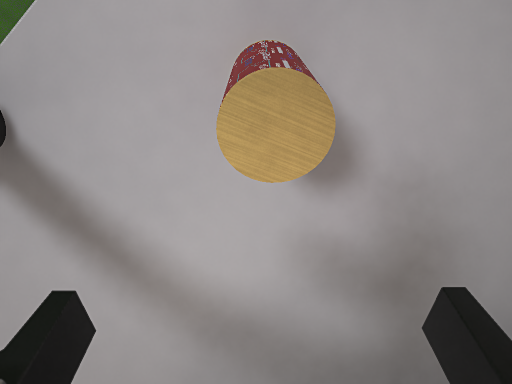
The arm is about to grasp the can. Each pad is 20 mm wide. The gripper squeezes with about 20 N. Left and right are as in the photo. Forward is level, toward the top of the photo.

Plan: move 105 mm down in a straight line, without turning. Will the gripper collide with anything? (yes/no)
no
